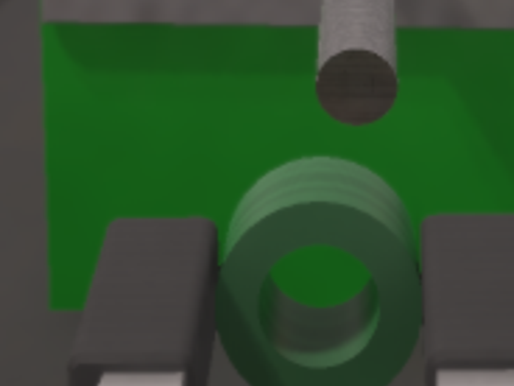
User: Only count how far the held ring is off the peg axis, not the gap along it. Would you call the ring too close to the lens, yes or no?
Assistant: No
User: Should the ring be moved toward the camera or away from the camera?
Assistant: toward the camera
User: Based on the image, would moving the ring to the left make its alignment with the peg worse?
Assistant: Yes
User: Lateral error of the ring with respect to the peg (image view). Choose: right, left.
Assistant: Left
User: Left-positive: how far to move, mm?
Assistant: -2.8 mm
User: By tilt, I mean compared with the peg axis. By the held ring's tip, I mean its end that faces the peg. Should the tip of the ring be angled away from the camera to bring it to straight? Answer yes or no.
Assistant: no
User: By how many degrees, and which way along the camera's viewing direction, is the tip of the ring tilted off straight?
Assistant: 11° away from the camera
